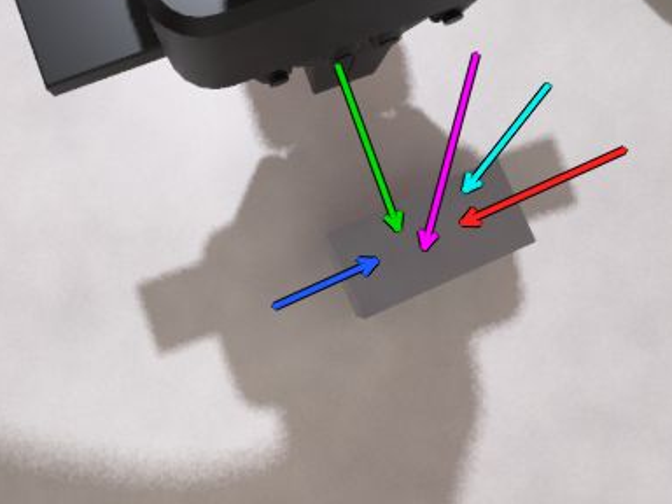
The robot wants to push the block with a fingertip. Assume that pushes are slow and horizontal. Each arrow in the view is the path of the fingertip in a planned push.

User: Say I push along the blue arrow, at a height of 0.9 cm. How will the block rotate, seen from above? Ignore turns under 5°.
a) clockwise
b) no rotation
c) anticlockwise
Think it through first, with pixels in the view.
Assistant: The push goes from (275, 306) to (375, 261).
In the view, it goes mostly right.
The center of mass is at (423, 240).
The push's line passes through the center of mass.
Pushing right, through the center of mass, slides it with almost no turn.
Answer: b
